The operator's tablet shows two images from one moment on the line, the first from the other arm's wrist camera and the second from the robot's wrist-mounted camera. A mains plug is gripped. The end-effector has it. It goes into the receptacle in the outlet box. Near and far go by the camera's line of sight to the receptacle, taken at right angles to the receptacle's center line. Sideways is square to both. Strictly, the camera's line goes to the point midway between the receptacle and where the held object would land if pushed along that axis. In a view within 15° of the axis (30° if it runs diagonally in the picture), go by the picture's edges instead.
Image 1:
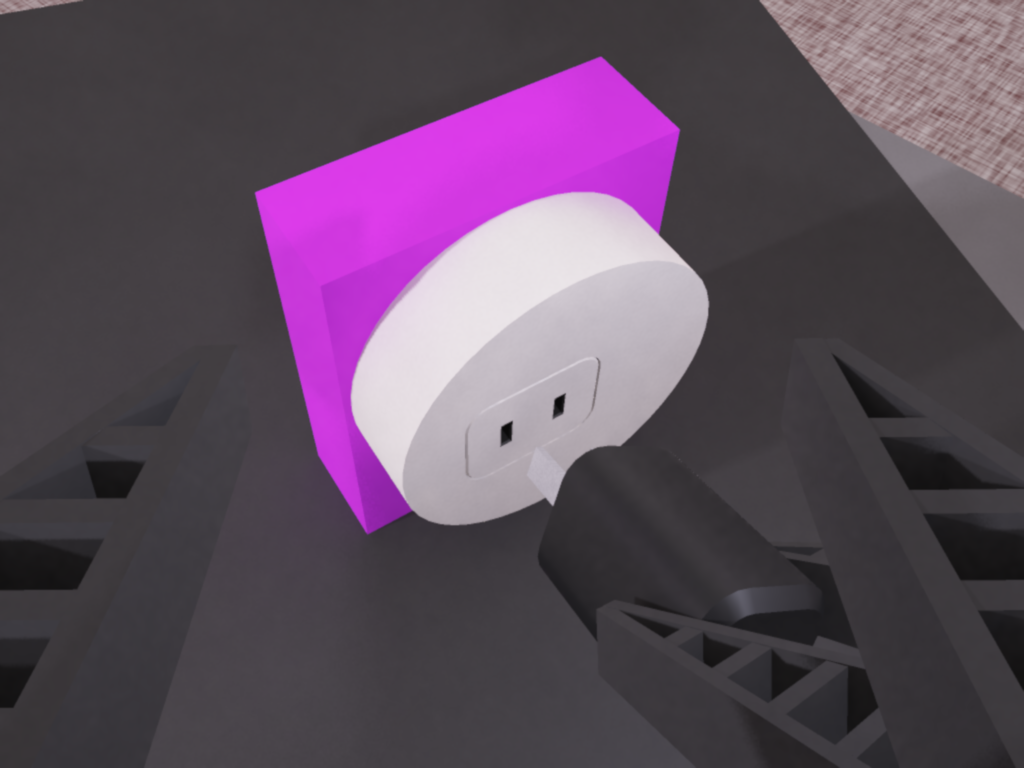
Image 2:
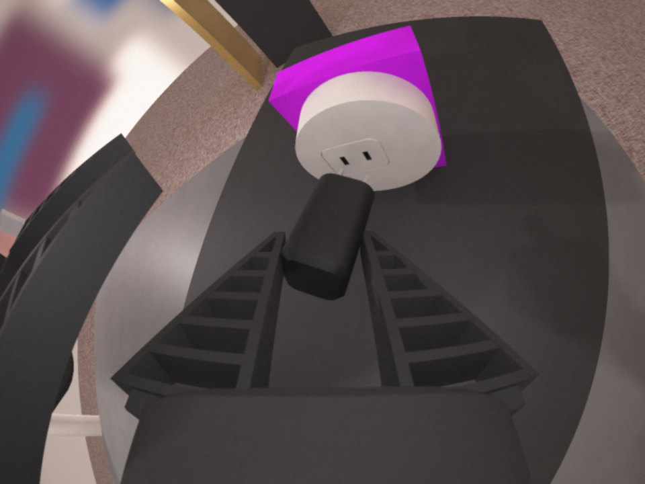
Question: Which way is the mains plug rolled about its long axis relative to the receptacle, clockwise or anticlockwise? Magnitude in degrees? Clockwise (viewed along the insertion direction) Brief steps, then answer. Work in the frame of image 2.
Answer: Across its leading end, its midline runs from (340,172) to (367,179)
Matched to the receptacle, that would run from (341,177) to (367,174)
So it's rolled about 28° clockwise
=> 28° clockwise
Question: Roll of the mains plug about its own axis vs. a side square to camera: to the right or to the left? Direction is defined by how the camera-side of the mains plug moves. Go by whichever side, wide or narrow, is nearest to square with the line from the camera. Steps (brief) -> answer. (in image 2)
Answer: Across its leading end, its midline runs from (340,172) to (367,179)
Square to the camera, that would run from (340,170) to (367,181)
So it's rolled about 8° to the left
=> left
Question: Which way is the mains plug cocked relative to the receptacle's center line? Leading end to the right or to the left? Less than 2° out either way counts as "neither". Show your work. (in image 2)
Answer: Leading end at (353,176)
50 mm back along its center line: (321,256)
If it were straight, that would be at (351,275)
The difference has a component of 27.9 px to the left
At about 2.47 px/mm, that's 27.9 / 2.47 = 11.3 mm
Its tail end leans asin(11.3 / 50) = 13° that way, so its leading end points to the right
=> right
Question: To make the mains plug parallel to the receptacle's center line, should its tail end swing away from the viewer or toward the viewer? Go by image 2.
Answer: away
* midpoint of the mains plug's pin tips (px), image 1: (561,460)
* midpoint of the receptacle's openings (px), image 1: (533,420)
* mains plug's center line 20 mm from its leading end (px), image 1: (613,517)
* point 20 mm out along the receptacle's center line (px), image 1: (589,493)
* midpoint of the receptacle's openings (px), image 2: (355,158)
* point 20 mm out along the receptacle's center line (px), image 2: (355,191)
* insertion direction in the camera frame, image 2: [0.07, -0.95, 0.32]
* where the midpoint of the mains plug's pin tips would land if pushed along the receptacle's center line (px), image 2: (354,158)
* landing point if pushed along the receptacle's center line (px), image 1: (530,420)
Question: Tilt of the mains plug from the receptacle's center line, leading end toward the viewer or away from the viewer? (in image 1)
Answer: away
